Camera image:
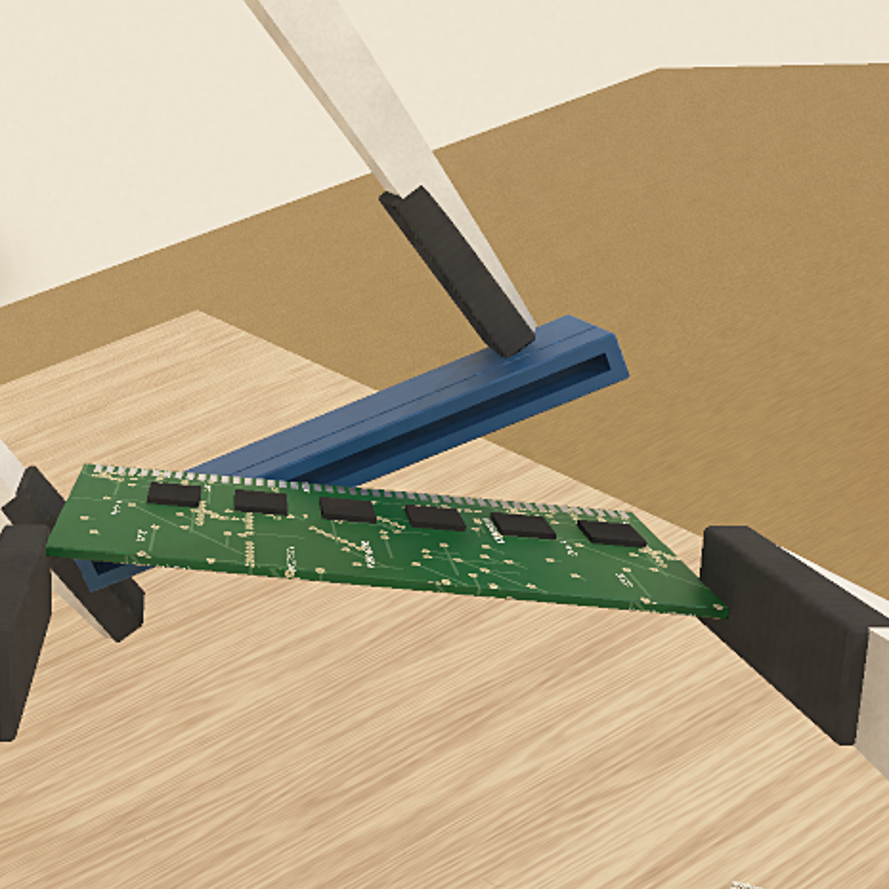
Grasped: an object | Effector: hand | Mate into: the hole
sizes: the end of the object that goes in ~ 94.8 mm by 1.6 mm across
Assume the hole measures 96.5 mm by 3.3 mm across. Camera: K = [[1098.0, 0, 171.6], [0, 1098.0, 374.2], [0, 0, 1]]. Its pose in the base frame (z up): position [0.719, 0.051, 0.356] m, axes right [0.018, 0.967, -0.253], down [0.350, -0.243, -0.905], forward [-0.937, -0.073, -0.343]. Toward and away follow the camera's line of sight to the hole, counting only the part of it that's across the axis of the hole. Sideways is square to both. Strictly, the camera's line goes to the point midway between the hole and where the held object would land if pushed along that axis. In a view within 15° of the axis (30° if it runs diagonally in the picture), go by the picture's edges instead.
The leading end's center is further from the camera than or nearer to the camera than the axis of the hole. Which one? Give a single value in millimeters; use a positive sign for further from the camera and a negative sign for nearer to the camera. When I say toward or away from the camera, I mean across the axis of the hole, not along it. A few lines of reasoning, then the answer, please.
Leading end at (354, 491), hole at (344, 466)
Gap along the axis ≈ 2.1 mm
Pushed straight in, it lands at (352, 487)
Its miss has a component of 22.2 px further from the camera
Scale that way ≈ 5.47 px/mm
Offset = 22.2 / 5.47 = 4.1 mm
Answer: 4.1
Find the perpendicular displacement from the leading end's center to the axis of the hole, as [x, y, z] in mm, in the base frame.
[-0.7, -0.5, 4.0]
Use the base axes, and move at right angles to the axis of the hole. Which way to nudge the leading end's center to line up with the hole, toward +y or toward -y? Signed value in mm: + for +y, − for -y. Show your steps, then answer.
Move to the right ≈ 0.3 mm, along [-0.03, 0.98, 0.19]
Move further from the camera ≈ -4.1 mm, along [0.16, 0.19, -0.97]
y: 0.3 × 0.98 + -4.1 × 0.19 = -0.5 mm
Answer: -0.5
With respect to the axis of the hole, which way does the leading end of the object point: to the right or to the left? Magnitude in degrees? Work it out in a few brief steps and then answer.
Leading end at (354, 491)
30 mm back along its center line: (373, 556)
If it were straight, that would be at (382, 552)
The difference has a component of 9.5 px to the left
At about 6.82 px/mm, that's 9.5 / 6.82 = 1.4 mm
Its back end leans asin(1.4 / 30) = 3° that way, so its leading end points to the right
Answer: Right, 3°
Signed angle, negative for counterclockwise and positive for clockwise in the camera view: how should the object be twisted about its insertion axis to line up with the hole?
-27°
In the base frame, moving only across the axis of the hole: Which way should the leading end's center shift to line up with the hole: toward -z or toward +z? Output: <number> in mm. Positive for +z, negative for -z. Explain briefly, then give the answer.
Move to the right ≈ 0.3 mm, along [-0.03, 0.98, 0.19]
Move further from the camera ≈ -4.1 mm, along [0.16, 0.19, -0.97]
z: 0.3 × 0.19 + -4.1 × -0.97 = 4.0 mm
Answer: 4.0
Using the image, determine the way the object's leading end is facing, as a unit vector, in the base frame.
[-0.99, 0.04, -0.15]
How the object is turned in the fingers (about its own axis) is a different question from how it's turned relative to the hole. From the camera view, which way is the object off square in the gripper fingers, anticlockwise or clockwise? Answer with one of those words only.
clockwise
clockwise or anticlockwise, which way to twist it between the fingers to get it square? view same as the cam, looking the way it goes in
anticlockwise
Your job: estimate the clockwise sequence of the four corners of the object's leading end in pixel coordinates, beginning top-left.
(98, 464), (617, 510), (615, 518), (97, 472)
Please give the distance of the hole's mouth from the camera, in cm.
19.6 cm
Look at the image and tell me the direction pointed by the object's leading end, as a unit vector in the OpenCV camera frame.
[0.06, -0.22, 0.97]
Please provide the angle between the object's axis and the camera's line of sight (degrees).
19°
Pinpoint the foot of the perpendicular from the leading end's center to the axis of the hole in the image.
(346, 470)
